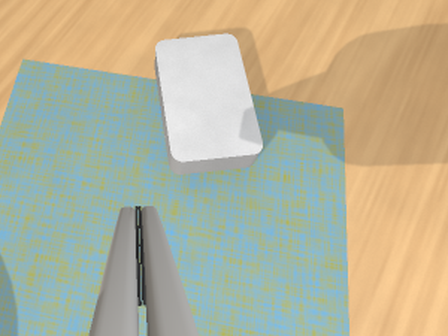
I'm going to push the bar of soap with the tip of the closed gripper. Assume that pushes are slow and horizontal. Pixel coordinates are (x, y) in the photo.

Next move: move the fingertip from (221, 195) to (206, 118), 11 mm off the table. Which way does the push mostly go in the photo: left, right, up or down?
up

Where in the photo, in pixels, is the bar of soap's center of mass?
(203, 101)

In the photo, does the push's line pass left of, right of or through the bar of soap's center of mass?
Through it

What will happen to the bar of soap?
It slides along with almost no turn.
